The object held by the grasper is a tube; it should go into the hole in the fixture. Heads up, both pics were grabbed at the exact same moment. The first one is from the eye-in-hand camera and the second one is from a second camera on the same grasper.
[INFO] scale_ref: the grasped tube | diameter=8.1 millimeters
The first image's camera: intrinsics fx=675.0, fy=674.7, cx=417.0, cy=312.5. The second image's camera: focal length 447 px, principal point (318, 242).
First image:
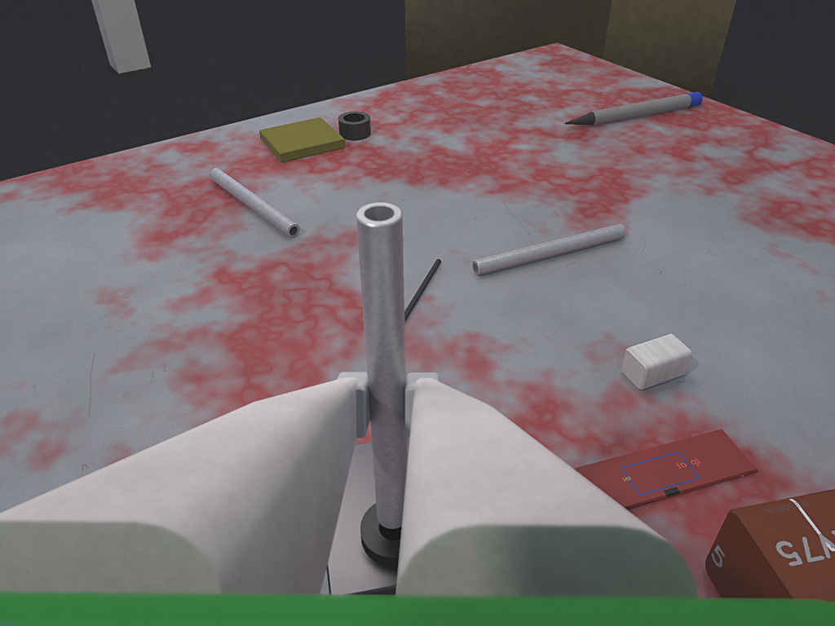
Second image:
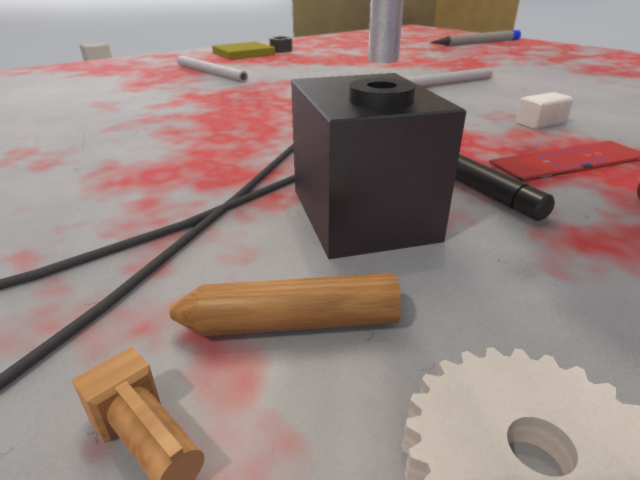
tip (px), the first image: (392, 514)
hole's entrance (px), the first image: (394, 526)
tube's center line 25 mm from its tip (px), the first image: (389, 451)
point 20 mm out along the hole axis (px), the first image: (392, 479)
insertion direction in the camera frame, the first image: [0.00, 0.78, 0.63]
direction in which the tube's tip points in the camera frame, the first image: [0.00, 0.78, 0.63]
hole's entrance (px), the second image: (382, 84)
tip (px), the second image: (383, 60)
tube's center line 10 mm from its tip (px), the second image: (386, 18)
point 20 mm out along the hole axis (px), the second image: (387, 2)
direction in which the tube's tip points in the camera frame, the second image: [0.01, 0.85, 0.53]
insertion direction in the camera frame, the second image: [0.01, 0.85, 0.53]
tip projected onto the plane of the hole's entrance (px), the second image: (381, 85)
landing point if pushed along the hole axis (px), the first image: (393, 529)
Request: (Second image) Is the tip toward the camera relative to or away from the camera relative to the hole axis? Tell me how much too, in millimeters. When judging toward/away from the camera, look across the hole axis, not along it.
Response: 1 mm toward
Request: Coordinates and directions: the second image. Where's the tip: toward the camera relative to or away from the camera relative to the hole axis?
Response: toward
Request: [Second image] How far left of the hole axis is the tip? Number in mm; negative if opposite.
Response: 0
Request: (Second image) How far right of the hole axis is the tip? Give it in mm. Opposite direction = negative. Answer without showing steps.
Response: 0
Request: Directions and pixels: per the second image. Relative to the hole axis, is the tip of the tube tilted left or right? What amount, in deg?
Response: 0.0°
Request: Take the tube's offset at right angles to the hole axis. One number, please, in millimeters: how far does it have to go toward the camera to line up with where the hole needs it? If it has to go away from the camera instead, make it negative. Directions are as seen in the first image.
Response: -1 mm
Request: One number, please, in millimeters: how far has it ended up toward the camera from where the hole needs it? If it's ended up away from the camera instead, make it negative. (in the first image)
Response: +1 mm
